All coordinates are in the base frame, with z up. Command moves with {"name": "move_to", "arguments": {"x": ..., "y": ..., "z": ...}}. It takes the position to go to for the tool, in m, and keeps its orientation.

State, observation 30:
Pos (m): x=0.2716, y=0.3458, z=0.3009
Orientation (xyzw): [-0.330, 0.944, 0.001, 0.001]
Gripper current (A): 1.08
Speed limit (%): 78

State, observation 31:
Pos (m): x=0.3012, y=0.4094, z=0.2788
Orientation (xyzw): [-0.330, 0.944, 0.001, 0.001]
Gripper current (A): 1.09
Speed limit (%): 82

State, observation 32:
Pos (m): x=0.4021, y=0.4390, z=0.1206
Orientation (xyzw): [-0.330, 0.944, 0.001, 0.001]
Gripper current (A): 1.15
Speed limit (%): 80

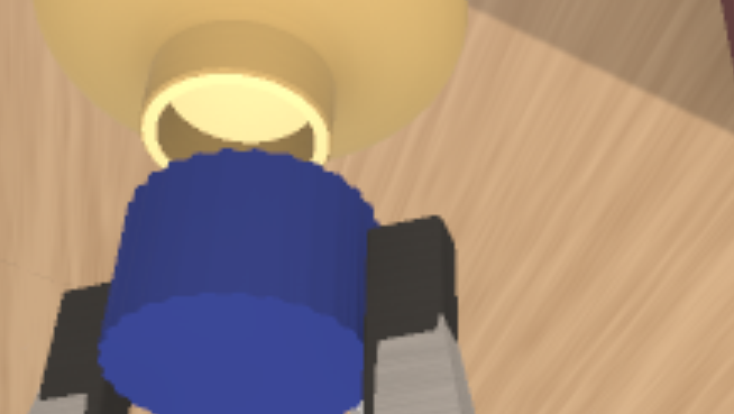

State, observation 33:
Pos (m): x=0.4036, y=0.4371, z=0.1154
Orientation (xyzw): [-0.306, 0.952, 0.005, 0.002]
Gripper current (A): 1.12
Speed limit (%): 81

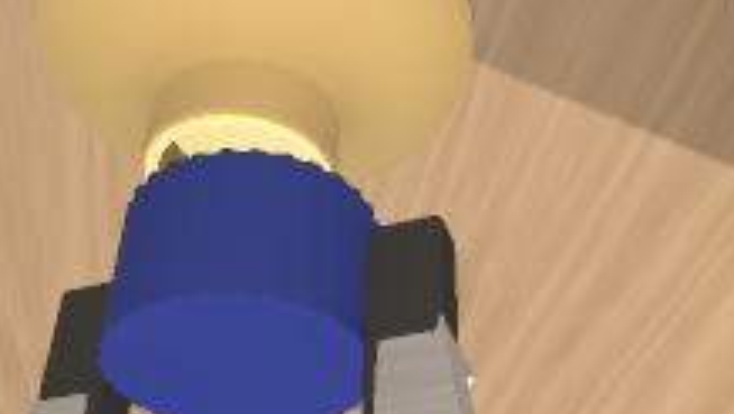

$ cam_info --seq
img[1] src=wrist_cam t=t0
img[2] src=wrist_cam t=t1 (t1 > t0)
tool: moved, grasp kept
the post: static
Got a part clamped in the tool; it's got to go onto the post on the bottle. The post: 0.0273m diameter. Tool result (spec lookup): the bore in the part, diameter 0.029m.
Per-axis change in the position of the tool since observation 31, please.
x=0.1024, y=0.0277, z=-0.1634
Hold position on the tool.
{"name": "move_to", "arguments": {"x": 0.4036, "y": 0.4371, "z": 0.1154}}
